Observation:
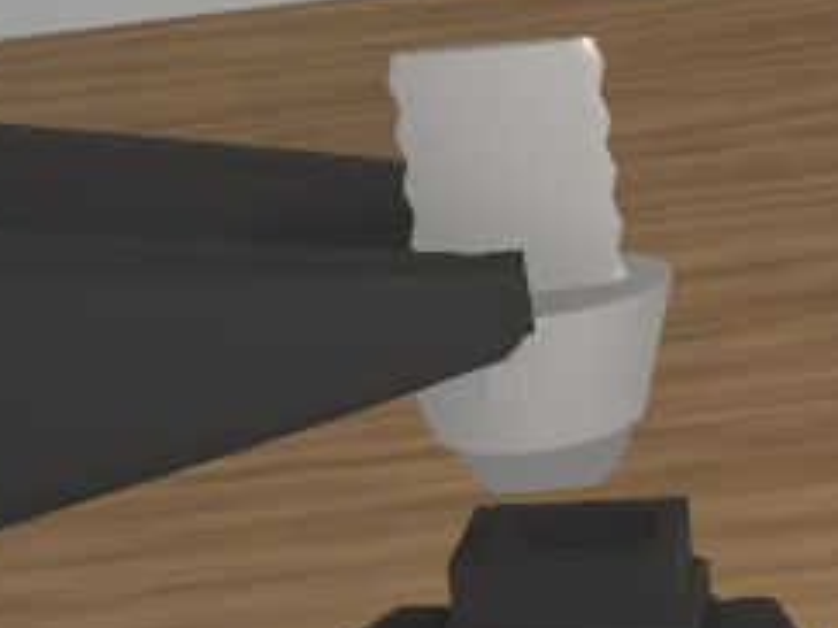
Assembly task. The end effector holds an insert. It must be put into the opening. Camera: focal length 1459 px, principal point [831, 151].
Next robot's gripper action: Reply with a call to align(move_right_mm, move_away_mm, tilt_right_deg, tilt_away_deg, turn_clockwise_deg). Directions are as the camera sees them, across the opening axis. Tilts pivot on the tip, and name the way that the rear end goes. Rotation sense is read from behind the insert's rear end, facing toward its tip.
align(1.8, 2.3, 2, -4, 1)

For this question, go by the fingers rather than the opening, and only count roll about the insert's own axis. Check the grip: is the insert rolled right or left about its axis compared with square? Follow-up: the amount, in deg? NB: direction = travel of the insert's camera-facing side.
0°
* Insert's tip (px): [548, 479]
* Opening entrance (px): [572, 530]
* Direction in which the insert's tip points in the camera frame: [0.08, 0.98, 0.19]
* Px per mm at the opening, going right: 9.9
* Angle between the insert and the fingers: 91°
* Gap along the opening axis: 7.1 mm
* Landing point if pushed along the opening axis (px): [555, 543]
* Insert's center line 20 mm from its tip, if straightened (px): [530, 290]
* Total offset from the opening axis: 2.9 mm
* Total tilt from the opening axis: 4°
